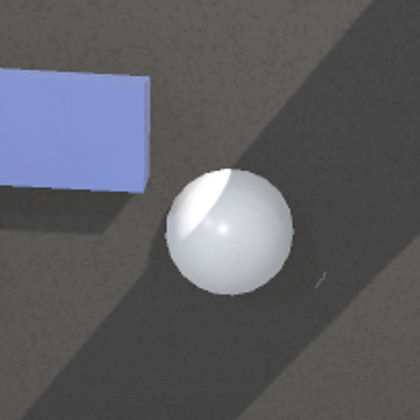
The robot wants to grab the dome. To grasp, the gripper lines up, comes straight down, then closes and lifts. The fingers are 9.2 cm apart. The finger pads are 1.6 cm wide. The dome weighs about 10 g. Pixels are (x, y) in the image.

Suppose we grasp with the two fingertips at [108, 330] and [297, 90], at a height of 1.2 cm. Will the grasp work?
No.
